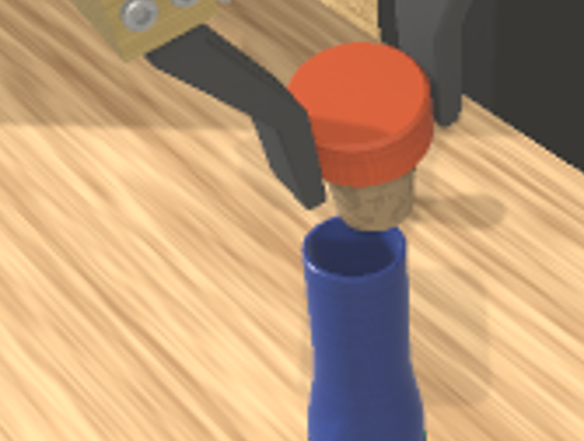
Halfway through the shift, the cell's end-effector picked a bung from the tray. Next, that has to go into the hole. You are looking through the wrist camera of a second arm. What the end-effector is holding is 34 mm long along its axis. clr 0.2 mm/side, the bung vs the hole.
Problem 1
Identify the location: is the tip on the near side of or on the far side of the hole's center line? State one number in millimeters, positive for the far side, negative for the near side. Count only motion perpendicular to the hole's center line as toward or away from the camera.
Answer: 3.5
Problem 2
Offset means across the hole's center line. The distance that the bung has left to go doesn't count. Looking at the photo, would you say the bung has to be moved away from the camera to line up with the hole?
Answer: No
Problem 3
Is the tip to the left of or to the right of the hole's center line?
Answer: right
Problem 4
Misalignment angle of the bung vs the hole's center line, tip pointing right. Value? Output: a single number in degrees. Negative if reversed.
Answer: 5
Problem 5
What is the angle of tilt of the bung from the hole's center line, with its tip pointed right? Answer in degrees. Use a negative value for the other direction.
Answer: 5
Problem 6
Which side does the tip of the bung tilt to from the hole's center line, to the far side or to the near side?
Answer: far side
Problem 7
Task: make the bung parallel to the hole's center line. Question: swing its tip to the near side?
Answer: yes
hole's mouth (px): (354,245)
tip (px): (375,200)
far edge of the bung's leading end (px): (372,170)
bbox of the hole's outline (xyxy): [307, 215, 401, 276]
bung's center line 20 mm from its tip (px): (364,140)
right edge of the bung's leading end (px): (414,196)
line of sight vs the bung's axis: 40 deg
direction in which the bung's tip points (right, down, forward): [0.03, 0.49, 0.87]
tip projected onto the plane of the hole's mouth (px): (376,234)
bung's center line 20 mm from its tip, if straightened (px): (371,125)
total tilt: 14 deg
